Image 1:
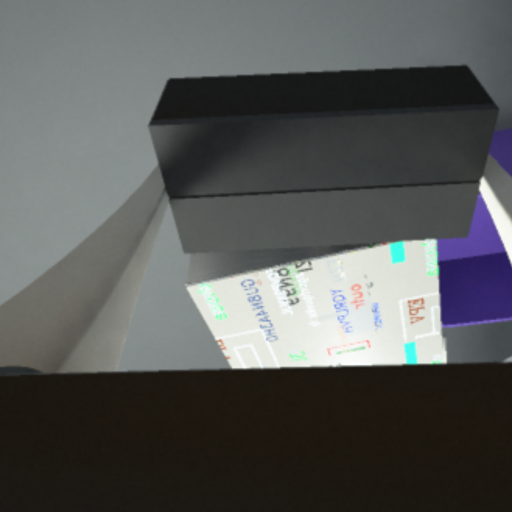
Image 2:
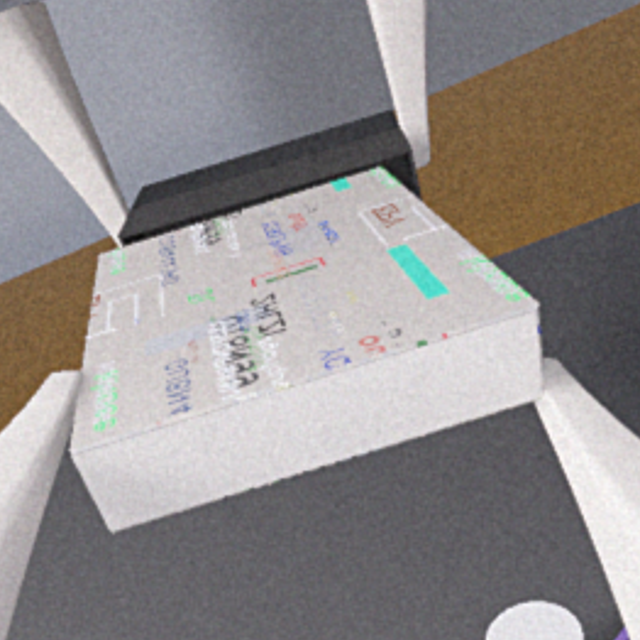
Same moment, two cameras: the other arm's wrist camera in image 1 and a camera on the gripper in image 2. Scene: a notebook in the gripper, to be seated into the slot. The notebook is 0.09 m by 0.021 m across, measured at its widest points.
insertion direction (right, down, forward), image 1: [-0.02, -0.79, -0.62]
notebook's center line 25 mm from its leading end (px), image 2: (260, 270)
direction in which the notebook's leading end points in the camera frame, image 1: [-0.19, -0.77, -0.61]
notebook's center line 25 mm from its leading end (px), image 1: (319, 282)
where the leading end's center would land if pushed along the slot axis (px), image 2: (250, 232)
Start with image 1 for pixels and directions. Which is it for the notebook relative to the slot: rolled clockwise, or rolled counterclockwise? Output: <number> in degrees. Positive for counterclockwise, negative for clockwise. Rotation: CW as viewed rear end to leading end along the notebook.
-2
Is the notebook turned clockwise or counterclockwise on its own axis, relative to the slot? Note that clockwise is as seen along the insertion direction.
clockwise
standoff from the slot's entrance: 7.9 mm
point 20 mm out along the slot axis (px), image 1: (324, 256)
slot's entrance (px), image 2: (272, 233)
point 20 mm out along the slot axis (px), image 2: (271, 258)
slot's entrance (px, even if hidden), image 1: (324, 218)
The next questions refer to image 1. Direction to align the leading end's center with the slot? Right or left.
right
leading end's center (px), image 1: (307, 238)
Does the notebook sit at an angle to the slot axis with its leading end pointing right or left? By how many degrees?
10° left
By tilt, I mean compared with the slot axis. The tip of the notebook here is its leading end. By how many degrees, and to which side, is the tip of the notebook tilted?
10° to the left
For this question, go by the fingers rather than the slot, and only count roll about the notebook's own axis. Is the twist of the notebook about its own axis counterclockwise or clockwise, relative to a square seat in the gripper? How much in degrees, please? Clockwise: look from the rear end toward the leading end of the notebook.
13° counterclockwise
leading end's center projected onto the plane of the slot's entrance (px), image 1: (306, 223)
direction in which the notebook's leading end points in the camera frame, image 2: [-0.16, -0.50, 0.85]
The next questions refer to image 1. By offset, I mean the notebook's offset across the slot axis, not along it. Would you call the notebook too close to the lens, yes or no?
Yes
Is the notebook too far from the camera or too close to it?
Too close to the camera, by 2.5 mm.
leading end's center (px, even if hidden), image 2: (249, 242)
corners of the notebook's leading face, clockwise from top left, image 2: (101, 255), (379, 168), (391, 229), (124, 312)
